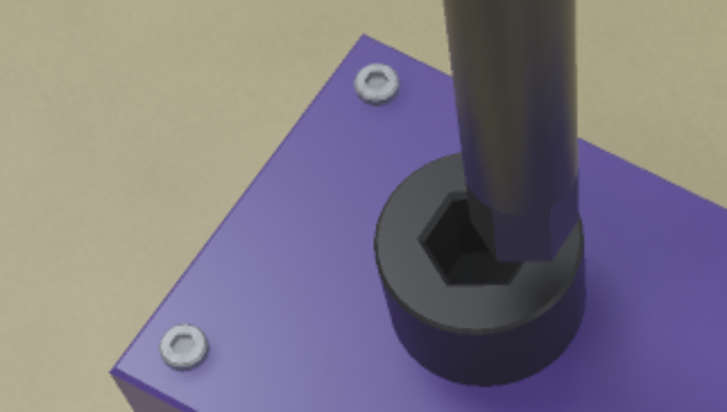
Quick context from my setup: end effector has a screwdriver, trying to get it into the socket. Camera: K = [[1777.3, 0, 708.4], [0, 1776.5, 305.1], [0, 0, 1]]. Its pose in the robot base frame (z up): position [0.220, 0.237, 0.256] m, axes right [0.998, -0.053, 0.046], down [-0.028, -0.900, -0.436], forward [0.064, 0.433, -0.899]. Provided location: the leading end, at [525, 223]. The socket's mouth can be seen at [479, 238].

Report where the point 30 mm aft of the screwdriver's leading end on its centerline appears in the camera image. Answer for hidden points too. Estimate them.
[511, 27]
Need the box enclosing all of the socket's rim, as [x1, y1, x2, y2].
[427, 196, 530, 280]
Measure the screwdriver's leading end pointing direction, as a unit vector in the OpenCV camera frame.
[-0.06, 0.45, 0.89]
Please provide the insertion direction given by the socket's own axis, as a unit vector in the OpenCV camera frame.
[-0.05, 0.44, 0.90]
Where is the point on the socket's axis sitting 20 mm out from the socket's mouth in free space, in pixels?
[462, 128]
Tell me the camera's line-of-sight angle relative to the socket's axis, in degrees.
28°
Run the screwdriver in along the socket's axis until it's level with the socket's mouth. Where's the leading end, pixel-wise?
[529, 267]
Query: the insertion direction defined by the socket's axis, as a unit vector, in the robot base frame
[0.00, 0.00, -1.00]
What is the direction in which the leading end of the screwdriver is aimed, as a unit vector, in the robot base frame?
[-0.01, -0.02, -1.00]
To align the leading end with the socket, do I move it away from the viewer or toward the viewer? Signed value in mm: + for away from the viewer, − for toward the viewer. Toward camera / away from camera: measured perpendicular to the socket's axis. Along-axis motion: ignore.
4
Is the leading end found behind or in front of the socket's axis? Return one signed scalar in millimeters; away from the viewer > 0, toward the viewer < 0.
-4
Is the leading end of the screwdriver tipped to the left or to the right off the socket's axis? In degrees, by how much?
Left, 1°
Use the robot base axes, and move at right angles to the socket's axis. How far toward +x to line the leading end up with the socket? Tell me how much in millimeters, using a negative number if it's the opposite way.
-5
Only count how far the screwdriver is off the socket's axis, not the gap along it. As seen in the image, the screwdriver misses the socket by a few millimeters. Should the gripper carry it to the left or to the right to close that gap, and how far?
To the left, 4 mm
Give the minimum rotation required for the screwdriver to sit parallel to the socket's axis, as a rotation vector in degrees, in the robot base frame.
[1, -1, 0]
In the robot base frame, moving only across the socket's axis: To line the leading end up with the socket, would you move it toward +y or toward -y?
+y
